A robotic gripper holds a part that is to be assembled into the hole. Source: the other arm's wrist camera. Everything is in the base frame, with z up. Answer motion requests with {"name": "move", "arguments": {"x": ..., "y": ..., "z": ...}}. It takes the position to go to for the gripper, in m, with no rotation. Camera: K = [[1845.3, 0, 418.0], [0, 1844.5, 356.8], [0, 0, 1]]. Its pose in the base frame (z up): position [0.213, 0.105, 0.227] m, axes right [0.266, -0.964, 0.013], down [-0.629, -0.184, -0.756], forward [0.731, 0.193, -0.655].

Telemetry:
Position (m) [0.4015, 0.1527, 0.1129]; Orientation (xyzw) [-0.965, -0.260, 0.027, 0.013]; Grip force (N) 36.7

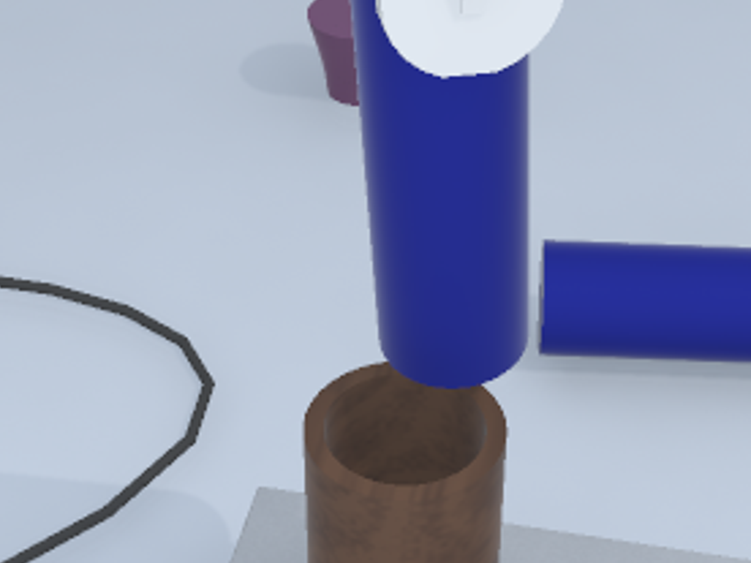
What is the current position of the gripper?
[0.4015, 0.1527, 0.1129]

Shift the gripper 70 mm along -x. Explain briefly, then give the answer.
Now at [0.4015, 0.1527, 0.1129]
Move by [-0.0700, 0.0000, 0.0000]
x: 0.4015 - 0.0700 = 0.3315
y: 0.1527 + 0.0000 = 0.1527
z: 0.1129 + 0.0000 = 0.1129
=> {"name": "move", "arguments": {"x": 0.3315, "y": 0.1527, "z": 0.1129}}

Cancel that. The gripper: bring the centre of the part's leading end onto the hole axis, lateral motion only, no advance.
{"name": "move", "arguments": {"x": 0.3844, "y": 0.1551, "z": 0.1129}}

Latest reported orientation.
[-0.965, -0.260, 0.027, 0.013]
